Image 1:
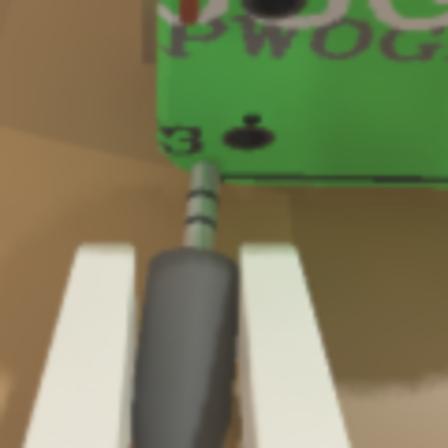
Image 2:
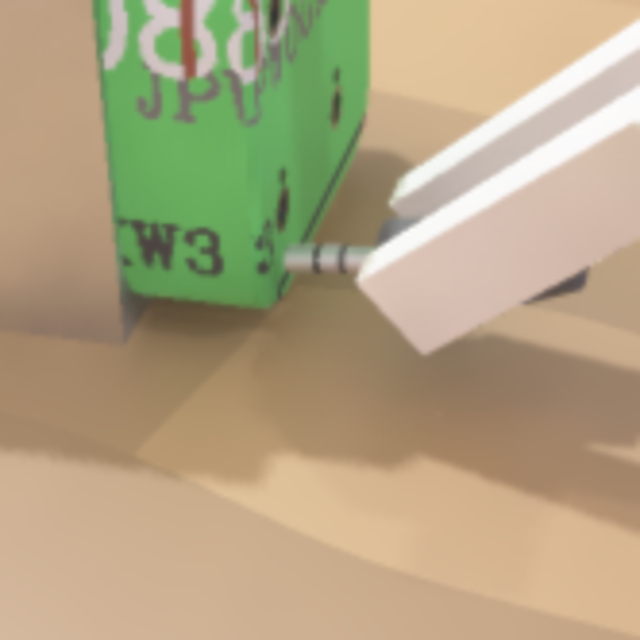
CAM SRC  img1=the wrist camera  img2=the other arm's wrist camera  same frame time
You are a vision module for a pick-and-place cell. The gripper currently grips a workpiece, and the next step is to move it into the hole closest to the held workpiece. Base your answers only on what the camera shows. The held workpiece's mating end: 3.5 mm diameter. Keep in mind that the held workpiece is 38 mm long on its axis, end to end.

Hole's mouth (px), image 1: (248, 138)
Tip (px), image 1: (206, 167)
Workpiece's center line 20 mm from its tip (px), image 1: (189, 321)
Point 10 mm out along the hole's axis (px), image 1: (250, 220)
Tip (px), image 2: (286, 259)
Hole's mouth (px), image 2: (282, 209)
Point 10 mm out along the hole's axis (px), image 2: (359, 217)
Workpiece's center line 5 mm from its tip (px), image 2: (323, 259)
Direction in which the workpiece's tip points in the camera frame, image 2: [-0.89, -0.06, 0.45]
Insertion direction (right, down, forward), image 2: [-0.95, -0.14, 0.27]
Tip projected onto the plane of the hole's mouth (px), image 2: (274, 257)
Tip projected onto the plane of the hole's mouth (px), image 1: (206, 154)
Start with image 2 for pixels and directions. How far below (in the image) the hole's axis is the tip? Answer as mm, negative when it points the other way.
6.1
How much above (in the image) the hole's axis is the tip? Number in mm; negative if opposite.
-6.1
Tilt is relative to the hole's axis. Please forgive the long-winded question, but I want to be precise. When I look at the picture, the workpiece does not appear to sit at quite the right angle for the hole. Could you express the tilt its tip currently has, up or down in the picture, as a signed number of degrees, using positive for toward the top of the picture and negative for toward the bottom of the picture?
-5°
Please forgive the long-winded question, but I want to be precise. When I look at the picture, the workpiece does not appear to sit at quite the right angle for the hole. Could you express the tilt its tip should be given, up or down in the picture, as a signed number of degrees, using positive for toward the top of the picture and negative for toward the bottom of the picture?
+5°
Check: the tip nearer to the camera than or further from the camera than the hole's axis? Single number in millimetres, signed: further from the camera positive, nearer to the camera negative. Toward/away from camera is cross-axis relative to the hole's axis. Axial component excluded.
-1.4
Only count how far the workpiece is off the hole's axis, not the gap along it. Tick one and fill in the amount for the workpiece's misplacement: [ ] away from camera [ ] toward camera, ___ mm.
Toward camera, 1.4 mm
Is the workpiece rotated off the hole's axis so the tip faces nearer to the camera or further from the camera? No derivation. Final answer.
Further
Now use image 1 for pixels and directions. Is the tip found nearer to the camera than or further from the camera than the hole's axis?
Further
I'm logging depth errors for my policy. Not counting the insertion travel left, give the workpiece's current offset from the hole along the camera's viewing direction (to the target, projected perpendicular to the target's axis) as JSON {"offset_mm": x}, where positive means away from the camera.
{"offset_mm": 4.1}
